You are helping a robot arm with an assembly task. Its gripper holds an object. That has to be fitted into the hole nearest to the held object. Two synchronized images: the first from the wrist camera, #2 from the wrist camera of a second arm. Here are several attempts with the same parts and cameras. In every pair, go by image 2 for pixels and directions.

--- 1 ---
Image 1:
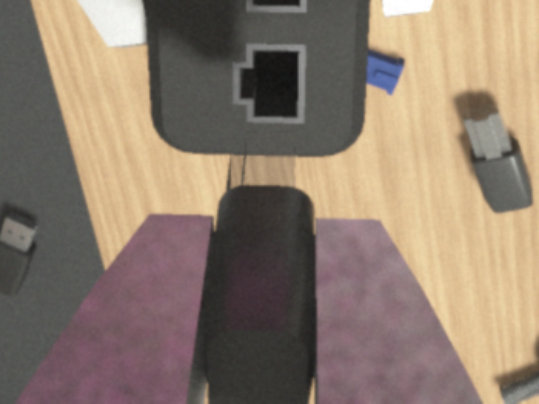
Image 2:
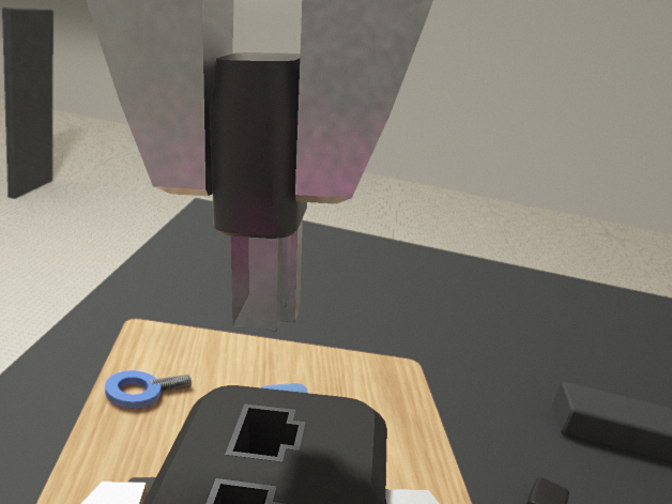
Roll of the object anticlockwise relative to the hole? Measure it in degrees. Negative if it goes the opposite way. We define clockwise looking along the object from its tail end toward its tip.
0.0

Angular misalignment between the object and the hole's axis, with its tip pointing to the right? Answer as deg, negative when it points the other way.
0.1

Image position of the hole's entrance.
(262, 431)

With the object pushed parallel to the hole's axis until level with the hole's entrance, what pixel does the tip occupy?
(261, 431)

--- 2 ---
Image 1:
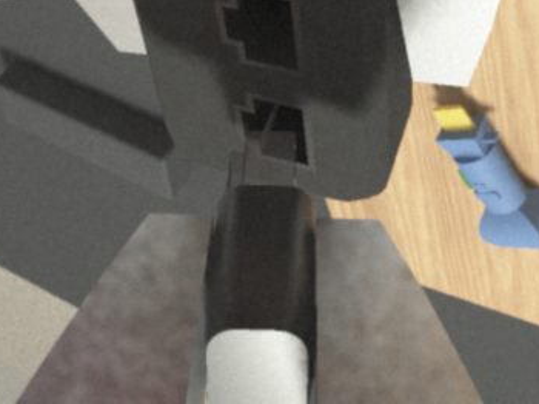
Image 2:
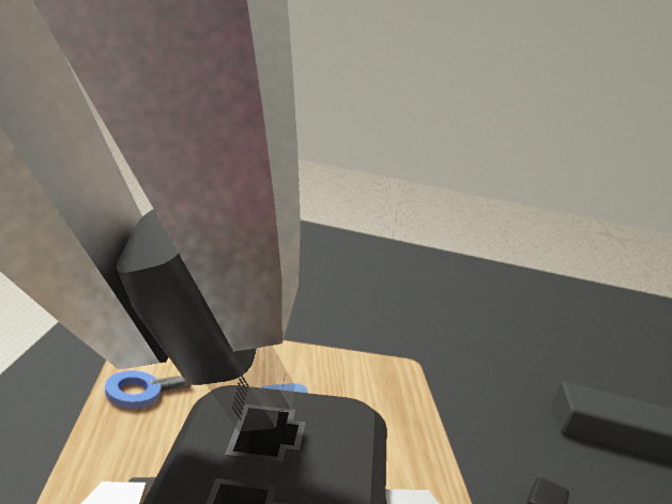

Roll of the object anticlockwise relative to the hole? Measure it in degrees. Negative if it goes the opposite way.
-2.0

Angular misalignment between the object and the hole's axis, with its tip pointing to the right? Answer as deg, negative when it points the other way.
22.4

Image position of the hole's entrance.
(262, 431)

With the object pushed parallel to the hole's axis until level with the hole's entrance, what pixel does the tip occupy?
(263, 425)

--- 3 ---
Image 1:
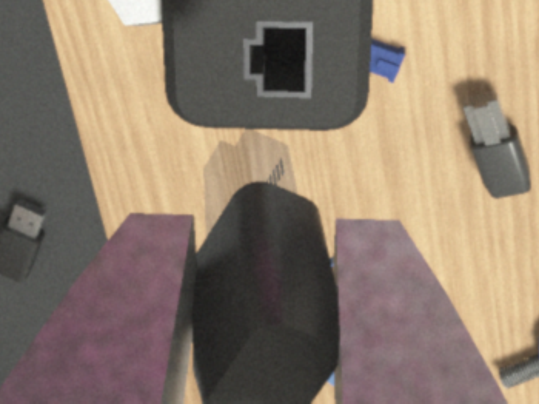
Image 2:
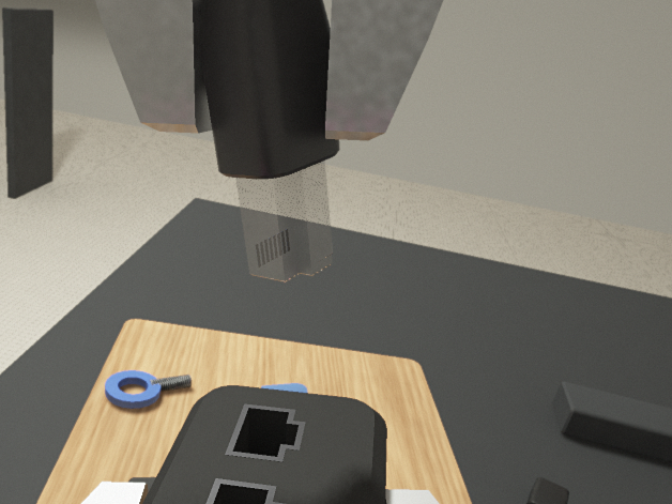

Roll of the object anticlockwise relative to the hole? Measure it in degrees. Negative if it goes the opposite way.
-29.2

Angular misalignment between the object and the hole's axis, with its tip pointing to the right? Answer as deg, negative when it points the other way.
7.4

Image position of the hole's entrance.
(262, 431)

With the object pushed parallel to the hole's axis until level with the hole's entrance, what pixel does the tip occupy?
(287, 433)
